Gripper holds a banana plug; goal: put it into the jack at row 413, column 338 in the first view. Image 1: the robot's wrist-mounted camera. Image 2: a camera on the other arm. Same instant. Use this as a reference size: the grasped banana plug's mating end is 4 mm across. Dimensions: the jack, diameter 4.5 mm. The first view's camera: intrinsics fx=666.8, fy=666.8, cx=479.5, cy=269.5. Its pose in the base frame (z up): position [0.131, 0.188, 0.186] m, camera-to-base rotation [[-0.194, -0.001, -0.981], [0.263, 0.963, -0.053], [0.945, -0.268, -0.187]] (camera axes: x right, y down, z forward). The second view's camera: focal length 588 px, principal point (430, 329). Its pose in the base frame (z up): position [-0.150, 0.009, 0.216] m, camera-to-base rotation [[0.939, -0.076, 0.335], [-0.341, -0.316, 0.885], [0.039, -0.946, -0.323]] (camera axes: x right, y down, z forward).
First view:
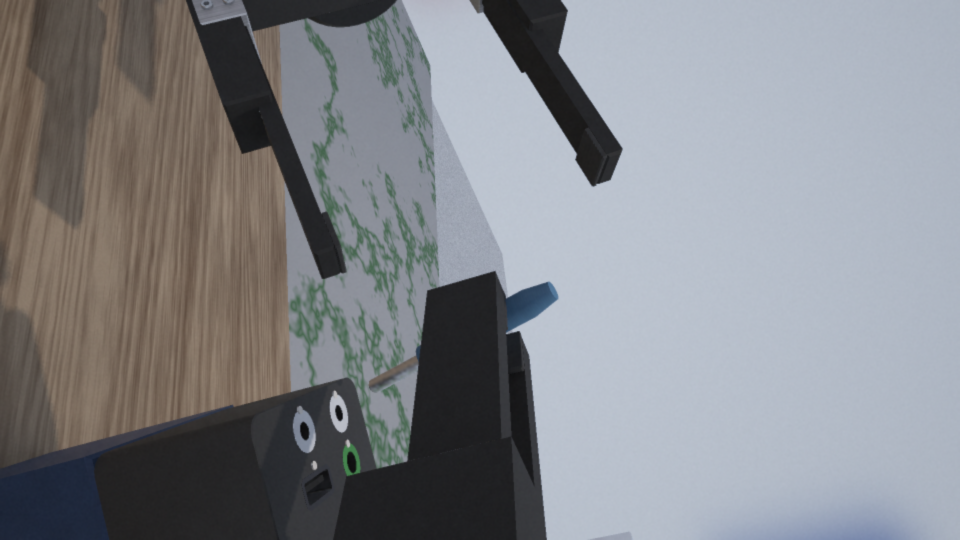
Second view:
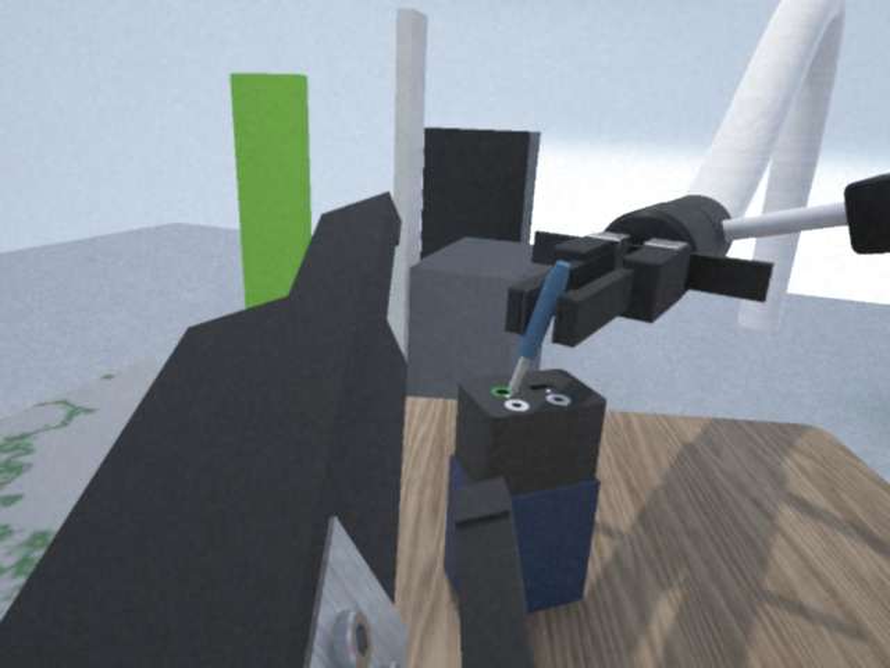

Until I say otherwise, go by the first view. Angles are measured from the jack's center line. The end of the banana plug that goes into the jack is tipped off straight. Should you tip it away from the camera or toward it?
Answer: toward

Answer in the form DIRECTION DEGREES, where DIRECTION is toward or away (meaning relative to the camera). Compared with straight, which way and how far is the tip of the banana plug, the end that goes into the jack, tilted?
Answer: away 11

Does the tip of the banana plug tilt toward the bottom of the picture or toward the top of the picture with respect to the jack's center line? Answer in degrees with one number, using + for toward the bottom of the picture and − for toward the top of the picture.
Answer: 12

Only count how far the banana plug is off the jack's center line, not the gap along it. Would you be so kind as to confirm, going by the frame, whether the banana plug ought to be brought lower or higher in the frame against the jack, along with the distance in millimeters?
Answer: Lower, 4.5 mm

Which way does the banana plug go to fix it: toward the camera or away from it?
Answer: Toward the camera, 4.8 mm.

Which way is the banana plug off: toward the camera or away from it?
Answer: Away from the camera, 4.8 mm.
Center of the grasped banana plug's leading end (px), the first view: (372, 387)
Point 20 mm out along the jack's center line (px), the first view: (408, 395)
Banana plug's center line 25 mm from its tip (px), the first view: (446, 347)
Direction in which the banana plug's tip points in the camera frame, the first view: [-0.82, 0.47, 0.33]
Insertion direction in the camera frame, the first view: [-0.95, 0.27, 0.19]
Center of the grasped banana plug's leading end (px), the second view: (512, 391)
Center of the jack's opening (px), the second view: (516, 405)
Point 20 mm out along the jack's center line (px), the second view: (520, 360)
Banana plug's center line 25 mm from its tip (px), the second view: (533, 339)
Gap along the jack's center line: 8.8 mm
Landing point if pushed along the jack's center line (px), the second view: (510, 410)
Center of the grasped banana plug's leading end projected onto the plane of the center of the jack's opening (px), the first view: (342, 394)

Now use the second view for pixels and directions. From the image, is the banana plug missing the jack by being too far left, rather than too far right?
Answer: Yes

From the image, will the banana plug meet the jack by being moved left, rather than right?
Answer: No

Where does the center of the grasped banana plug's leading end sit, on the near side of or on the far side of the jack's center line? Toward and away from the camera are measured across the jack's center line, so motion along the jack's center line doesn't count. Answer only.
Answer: Near side

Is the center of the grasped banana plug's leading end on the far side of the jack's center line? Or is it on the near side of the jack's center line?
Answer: Near side
